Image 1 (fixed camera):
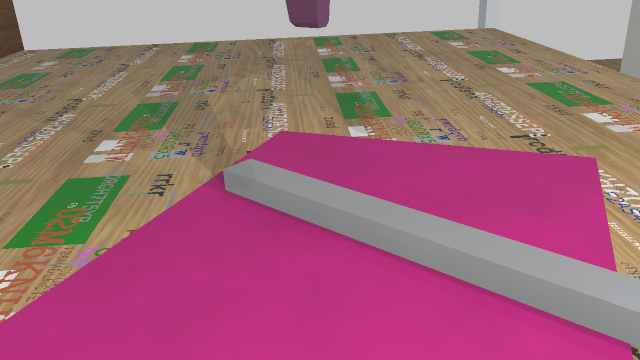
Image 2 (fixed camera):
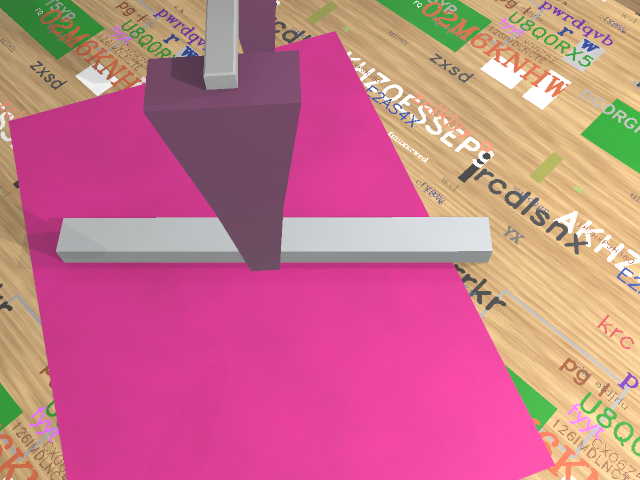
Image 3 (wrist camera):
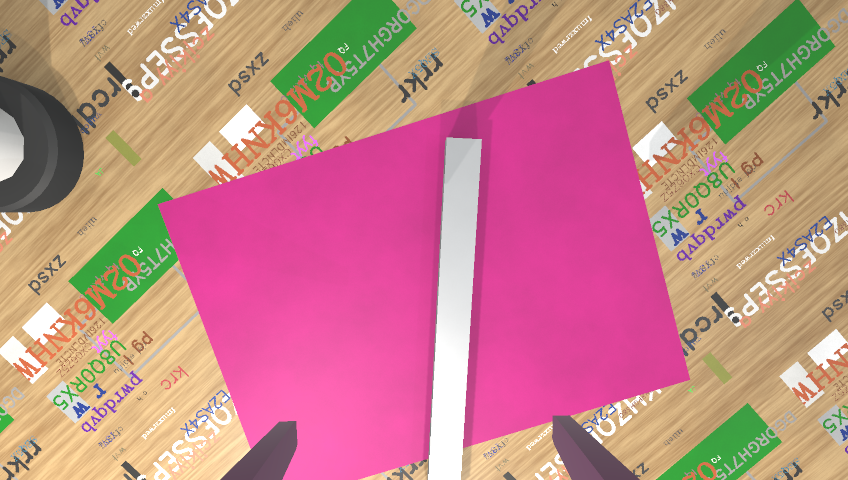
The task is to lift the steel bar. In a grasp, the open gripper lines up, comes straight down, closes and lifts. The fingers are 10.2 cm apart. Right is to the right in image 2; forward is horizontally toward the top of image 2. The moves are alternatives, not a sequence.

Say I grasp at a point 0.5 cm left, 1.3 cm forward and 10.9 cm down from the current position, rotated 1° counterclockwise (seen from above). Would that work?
Yes.

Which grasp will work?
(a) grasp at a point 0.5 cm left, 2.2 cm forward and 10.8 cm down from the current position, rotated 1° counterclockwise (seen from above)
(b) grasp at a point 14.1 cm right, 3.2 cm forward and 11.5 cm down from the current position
(a)

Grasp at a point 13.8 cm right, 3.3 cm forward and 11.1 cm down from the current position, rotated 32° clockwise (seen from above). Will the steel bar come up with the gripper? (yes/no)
no

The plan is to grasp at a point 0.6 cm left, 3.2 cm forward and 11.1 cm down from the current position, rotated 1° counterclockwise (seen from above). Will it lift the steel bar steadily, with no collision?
Yes

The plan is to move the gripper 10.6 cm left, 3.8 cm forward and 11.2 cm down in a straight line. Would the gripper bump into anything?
No

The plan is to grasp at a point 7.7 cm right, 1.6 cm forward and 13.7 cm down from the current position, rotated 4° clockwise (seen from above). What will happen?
A finger hits the table on the way in.

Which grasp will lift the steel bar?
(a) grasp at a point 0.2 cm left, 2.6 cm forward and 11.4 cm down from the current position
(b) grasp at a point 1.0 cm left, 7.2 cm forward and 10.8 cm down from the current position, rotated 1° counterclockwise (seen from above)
(a)
